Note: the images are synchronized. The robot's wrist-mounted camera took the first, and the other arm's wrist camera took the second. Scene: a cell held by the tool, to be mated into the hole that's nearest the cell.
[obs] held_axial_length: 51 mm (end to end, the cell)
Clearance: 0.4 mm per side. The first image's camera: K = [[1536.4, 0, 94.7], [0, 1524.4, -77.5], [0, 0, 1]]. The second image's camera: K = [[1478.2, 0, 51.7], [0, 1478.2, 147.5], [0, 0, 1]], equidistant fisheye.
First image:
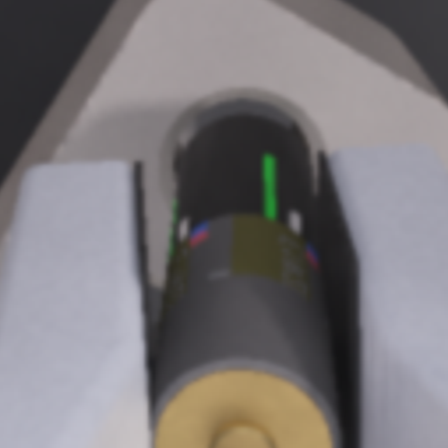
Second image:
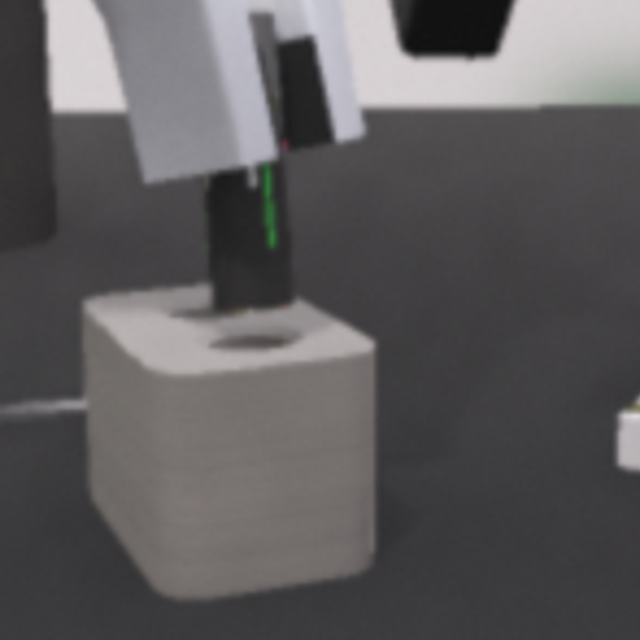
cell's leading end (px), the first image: [245, 176]
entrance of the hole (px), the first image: [243, 170]
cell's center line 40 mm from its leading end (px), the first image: [243, 377]
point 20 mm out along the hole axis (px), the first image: [255, 232]
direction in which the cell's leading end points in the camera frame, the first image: [0.10, -0.24, 0.97]
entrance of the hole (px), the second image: [249, 337]
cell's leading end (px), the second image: [253, 307]
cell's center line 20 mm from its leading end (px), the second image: [245, 190]
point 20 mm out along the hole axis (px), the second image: [246, 222]
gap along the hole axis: 5.3 mm
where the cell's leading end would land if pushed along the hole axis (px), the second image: [254, 337]
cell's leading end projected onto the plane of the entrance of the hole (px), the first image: [242, 161]
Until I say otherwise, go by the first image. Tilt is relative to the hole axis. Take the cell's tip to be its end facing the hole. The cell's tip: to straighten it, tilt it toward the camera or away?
Away, by 5°.
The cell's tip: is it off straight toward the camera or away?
Toward, by 5°.
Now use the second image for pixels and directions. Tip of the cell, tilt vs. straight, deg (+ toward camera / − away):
7°
